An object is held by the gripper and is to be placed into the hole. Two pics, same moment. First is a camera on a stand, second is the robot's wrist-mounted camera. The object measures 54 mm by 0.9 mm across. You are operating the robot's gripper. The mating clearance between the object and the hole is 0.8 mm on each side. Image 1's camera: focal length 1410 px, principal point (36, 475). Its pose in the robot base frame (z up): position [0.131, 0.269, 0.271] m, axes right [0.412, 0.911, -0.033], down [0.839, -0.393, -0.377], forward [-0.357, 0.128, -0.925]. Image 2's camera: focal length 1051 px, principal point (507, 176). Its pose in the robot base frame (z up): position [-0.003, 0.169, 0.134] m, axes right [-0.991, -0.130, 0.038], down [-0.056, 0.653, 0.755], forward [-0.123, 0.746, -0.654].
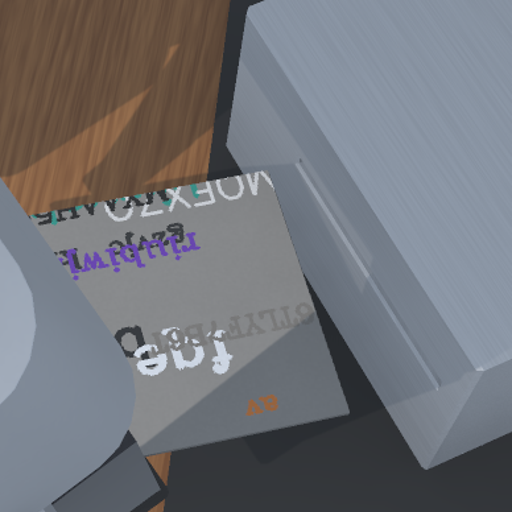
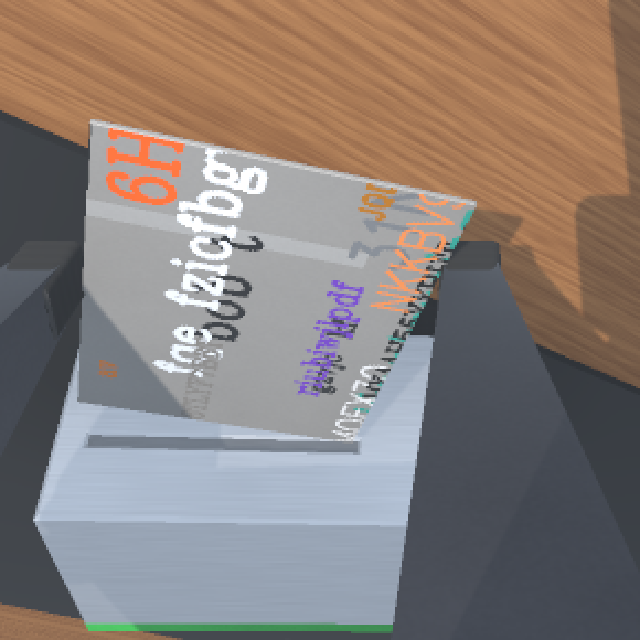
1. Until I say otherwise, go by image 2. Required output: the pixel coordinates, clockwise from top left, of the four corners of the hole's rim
(89, 433), (358, 440), (358, 451), (86, 445)

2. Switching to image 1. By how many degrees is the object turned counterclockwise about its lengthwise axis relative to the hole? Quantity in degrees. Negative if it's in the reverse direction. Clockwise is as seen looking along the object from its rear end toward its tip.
-2

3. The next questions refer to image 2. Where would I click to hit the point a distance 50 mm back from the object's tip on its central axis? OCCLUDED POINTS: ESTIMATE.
(255, 294)

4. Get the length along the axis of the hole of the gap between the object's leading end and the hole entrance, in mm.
13.0 mm

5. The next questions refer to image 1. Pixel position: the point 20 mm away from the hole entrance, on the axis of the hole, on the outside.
(274, 306)

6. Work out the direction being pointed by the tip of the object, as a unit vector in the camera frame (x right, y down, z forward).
[0.97, -0.20, 0.10]

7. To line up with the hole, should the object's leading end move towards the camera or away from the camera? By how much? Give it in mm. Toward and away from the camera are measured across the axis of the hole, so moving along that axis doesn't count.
away, 1.8 mm

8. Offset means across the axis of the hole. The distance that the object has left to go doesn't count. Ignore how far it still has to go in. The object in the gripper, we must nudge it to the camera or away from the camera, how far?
Away from the camera, 1.8 mm.

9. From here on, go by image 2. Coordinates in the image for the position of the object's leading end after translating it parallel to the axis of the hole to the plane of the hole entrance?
(224, 451)

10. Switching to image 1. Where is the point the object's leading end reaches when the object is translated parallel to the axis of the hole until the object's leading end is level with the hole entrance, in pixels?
(366, 262)

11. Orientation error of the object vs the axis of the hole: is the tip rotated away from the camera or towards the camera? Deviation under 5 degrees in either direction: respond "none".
none

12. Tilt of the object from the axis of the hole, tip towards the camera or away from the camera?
towards

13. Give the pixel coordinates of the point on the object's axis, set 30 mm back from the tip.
(158, 317)

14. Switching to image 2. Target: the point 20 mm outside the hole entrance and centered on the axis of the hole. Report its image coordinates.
(218, 395)

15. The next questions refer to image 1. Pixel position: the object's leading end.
(307, 288)

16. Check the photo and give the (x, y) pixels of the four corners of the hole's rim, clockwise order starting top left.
(298, 156), (439, 381), (436, 386), (296, 164)

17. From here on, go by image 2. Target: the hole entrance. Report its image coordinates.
(225, 442)

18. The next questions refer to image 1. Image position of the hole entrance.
(365, 268)

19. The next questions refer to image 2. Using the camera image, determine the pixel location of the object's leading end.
(219, 421)

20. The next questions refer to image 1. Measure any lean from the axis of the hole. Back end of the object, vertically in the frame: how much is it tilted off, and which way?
11°, up
